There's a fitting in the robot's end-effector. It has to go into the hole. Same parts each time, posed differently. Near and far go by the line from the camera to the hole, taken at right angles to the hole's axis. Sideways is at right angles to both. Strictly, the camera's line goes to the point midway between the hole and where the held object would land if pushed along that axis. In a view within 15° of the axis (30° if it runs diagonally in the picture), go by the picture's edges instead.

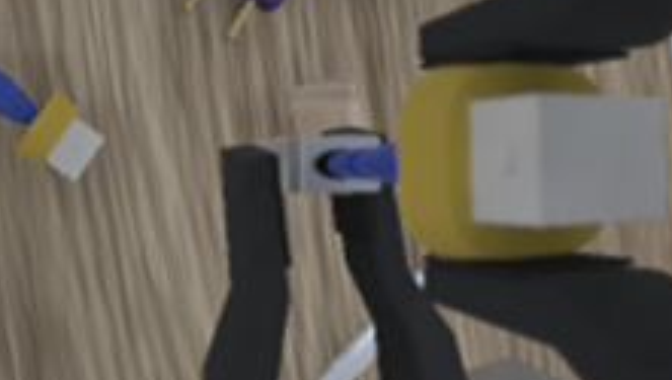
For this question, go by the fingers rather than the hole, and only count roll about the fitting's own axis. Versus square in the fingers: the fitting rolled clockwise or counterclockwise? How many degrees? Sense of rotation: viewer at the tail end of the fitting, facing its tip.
0°

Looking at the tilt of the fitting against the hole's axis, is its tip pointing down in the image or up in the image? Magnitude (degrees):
0°

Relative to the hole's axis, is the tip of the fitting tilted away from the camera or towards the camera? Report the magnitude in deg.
0°

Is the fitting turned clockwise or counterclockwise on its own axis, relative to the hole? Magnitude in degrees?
0°

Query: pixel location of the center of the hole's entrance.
(342, 164)

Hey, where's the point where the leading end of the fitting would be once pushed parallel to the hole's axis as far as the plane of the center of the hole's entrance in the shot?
(342, 164)

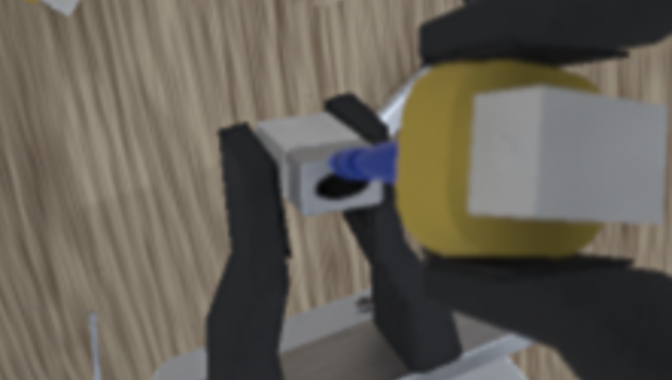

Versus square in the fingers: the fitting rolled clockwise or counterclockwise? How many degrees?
Clockwise, 5°

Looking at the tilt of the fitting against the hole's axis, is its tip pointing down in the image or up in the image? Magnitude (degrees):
Down, 15°

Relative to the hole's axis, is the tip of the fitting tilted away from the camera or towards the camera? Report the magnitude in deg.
Away, 13°

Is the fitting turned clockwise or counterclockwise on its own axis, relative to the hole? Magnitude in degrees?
Clockwise, 13°

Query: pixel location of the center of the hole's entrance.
(343, 184)

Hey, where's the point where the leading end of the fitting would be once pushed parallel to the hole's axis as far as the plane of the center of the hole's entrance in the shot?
(348, 160)

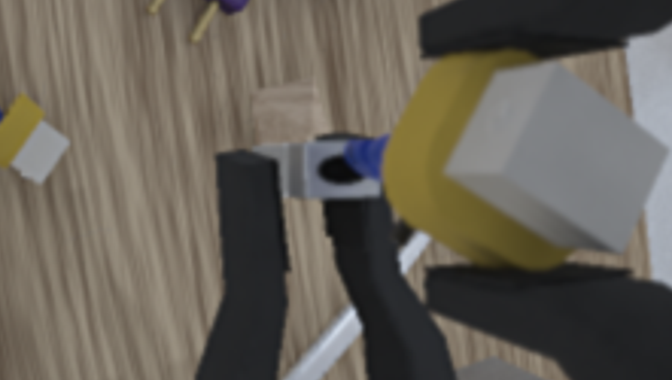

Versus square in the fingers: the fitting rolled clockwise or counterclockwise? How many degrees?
Clockwise, 32°

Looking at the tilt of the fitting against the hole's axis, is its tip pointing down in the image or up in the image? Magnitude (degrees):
Up, 1°

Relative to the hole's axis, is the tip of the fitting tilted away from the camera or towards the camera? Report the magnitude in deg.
Away, 8°

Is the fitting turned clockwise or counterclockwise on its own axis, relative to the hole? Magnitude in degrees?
Clockwise, 32°

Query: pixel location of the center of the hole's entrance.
(344, 169)

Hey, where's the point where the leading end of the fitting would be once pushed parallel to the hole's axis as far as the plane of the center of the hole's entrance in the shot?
(349, 161)

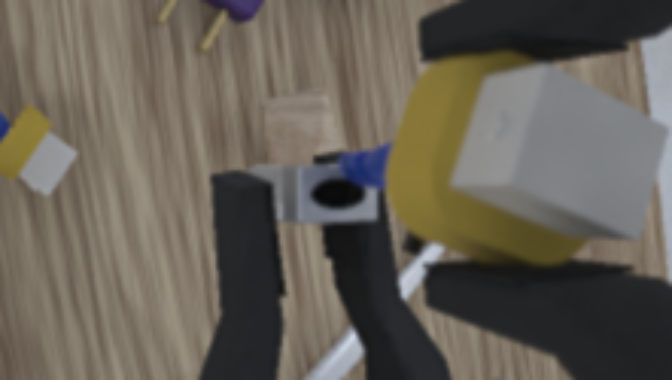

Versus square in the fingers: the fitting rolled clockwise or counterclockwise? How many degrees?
Clockwise, 22°

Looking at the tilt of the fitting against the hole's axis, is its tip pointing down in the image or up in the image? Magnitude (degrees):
Down, 1°

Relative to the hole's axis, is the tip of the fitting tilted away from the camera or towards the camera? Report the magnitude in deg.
Away, 6°

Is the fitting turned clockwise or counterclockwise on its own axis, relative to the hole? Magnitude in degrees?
Clockwise, 22°

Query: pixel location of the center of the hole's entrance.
(339, 193)

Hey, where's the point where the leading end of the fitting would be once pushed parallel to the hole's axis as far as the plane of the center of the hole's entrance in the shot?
(355, 171)

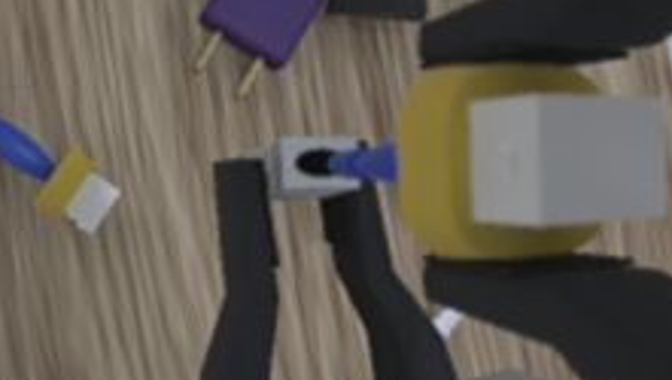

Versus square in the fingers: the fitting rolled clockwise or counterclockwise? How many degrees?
0°

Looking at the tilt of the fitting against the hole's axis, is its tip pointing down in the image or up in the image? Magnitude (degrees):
Up, 7°

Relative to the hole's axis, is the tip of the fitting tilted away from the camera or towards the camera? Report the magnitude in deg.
0°

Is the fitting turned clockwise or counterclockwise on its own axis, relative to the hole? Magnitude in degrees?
Counterclockwise, 1°

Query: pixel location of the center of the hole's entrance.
(321, 163)

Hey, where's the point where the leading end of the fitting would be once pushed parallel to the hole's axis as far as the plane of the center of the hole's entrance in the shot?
(321, 173)
